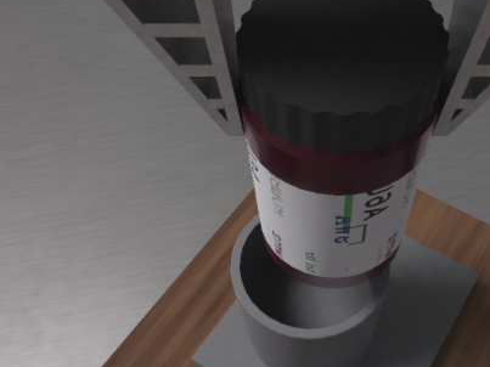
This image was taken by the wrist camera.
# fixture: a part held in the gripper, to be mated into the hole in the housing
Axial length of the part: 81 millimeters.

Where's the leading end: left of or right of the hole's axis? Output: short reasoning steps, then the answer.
Leading end at [332, 227], hole at [310, 261]
Gap along the axis ≈ 12.8 mm
Pushed straight in, it lands at [331, 245]
Its miss has a component of 20.1 px right
Scale that way ≈ 2.72 px/mm
Offset = 20.1 / 2.72 = 7.4 mm
Final answer: right

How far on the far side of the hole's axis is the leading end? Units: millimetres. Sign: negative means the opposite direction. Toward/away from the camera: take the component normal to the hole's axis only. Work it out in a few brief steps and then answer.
Leading end at [332, 227], hole at [310, 261]
Gap along the axis ≈ 12.8 mm
Pushed straight in, it lands at [331, 245]
Its miss has a component of 17.1 px away from the camera
Scale that way ≈ 2.4 px/mm
Offset = 17.1 / 2.4 = 7.1 mm
Final answer: 7.1
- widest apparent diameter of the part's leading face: 127 px
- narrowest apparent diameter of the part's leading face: 109 px
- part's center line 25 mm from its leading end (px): [334, 186]
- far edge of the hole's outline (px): [313, 202]
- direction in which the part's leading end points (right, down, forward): [0.01, 0.50, 0.87]
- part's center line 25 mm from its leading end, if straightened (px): [335, 186]
